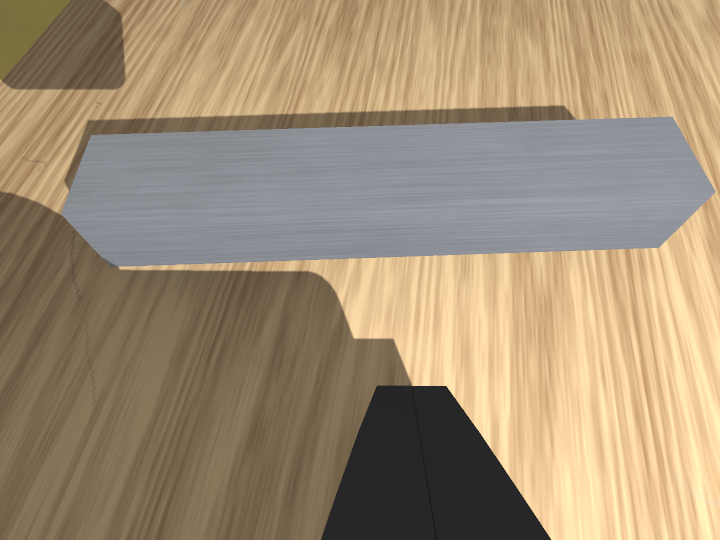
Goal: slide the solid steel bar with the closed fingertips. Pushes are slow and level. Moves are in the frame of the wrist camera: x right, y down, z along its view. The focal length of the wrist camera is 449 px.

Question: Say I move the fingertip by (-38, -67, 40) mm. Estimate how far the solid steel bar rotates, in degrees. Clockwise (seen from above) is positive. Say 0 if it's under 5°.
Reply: 24
